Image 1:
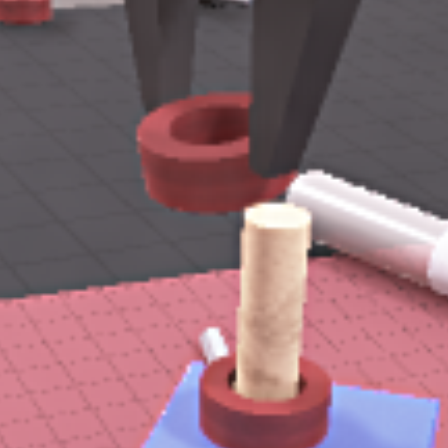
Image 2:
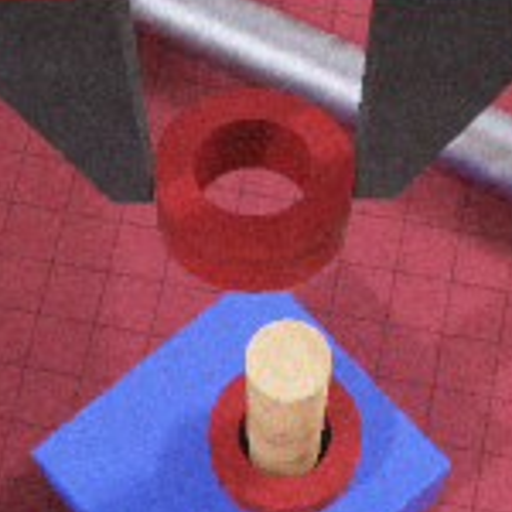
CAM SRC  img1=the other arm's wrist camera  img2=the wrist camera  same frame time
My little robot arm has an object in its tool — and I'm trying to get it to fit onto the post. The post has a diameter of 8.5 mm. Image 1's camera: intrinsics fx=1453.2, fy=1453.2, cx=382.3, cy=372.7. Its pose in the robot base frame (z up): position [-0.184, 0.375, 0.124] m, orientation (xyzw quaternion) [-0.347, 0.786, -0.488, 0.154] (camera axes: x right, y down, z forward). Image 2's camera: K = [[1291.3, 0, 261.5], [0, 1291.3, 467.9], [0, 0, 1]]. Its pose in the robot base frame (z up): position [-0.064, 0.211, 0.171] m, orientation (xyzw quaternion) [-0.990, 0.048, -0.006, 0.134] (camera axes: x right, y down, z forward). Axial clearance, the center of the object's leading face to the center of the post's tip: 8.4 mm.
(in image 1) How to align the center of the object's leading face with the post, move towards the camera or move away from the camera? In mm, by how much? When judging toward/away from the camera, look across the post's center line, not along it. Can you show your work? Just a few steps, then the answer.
Image 1: lower end at (221,178), post at (277,215)
Image 2: lower end at (253,214), post at (288,359)
Let g be the gap along the axis, d the offset away from image 1's camera, and s the offset to the right in image 1
s ≈ -7.2 mm
In image 1 it looks 4.0 mm out along the axis: 0.92 g + 0.39 d + 0.01 s = 4.0
In image 2 it looks -4.1 mm across the axis (right is positive): 0.83 d - 0.55 s = -4.1
Solving: g = 8.5 mm, d = -9.7 mm
Answer: Away, 9.7 mm
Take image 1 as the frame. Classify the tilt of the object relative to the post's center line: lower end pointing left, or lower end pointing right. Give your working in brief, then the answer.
Lower end at (221,178)
10 mm back along its center line: (211,101)
If it were straight, that would be at (225,98)
The difference has a component of 13.4 px left
At about 8.61 px/mm, that's 13.4 / 8.61 = 1.6 mm
Its tail end leans asin(1.6 / 10) = 9° that way, so its lower end points right
Answer: Right
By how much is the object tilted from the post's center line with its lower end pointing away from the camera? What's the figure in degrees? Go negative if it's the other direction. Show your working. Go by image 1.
If it were straight, the object would be seen about 69° from end-on
It's seen about 63° from end-on
Its tail end leans 69 - 63 = 6° towards the camera, so its lower end points away from the camera
Answer: 6
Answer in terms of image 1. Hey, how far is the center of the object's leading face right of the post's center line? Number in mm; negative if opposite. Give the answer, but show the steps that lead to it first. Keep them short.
Lower end at (221,178), post at (277,215)
Gap along the axis ≈ 8.4 mm
Pushed straight on, it lands at (218,242)
Its miss has a component of 57.3 px left
Scale that way ≈ 7.94 px/mm
Offset = 57.3 / 7.94 = 7.2 mm
Answer: -7.2
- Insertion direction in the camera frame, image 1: [-0.10, 0.87, 0.48]
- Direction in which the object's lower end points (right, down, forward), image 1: [0.05, 0.82, 0.57]
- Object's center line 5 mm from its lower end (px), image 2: (253,180)
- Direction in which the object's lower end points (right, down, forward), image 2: [-0.01, 0.44, 0.90]
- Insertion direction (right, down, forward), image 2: [0.00, 0.27, 0.96]
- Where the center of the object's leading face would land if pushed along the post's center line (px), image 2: (253,252)
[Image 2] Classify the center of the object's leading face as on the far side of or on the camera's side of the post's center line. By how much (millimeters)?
Far side, 11.5 mm
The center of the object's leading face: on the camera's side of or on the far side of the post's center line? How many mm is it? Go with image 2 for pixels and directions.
Far side, 11.5 mm
